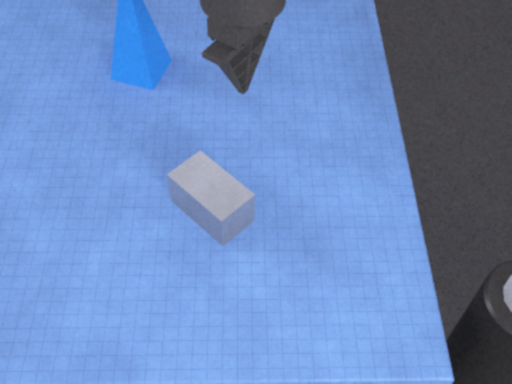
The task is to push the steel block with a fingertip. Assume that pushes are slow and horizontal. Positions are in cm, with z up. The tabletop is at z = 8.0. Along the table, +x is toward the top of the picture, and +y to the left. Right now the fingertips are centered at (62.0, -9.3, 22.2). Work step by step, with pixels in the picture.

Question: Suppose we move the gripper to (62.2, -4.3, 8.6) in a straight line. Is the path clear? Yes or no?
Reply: Path of the gripper's tip: (243, 91) to (199, 179)
Height above the table: 14.2 cm to 0.6 cm
After 10.3 cm, a finger hits the steel block at (210, 159).
Answer: No
